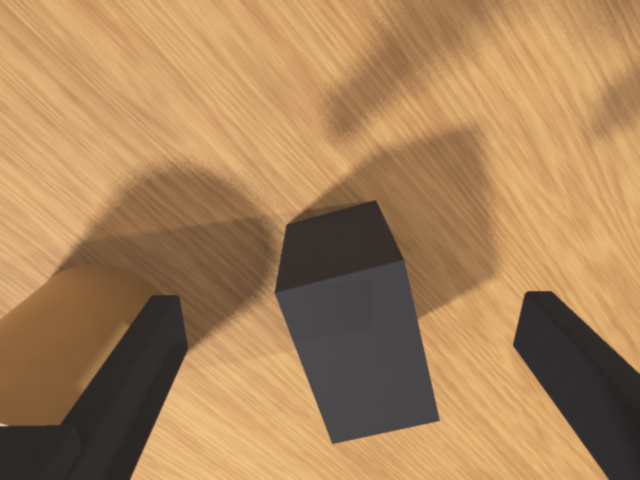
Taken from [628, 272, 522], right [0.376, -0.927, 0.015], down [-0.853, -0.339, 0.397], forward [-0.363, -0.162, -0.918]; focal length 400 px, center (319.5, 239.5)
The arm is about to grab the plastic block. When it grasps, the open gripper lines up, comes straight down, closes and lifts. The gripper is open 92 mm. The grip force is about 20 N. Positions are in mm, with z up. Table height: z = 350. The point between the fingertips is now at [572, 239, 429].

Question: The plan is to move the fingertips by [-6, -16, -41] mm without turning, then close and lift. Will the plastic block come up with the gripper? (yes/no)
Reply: yes

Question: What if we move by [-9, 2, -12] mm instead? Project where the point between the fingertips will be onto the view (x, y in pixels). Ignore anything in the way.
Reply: [331, 319]

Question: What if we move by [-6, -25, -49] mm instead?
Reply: [390, 280]

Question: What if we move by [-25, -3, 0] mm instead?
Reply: [326, 389]

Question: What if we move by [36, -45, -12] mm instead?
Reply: [539, 248]

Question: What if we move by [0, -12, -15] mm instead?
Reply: [381, 304]

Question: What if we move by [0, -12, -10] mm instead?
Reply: [386, 315]

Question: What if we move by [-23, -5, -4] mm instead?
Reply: [335, 377]

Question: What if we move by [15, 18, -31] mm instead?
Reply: [311, 212]
